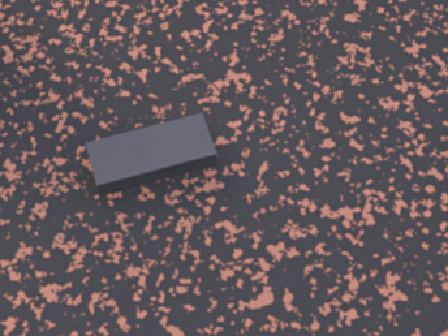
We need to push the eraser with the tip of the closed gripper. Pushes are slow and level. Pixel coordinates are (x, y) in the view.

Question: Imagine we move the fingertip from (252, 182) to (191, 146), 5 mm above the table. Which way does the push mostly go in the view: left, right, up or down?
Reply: left

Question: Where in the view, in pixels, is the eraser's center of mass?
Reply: (151, 154)

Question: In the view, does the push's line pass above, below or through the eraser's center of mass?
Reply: Above it

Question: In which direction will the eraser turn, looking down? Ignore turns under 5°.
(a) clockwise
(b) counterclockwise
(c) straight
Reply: b
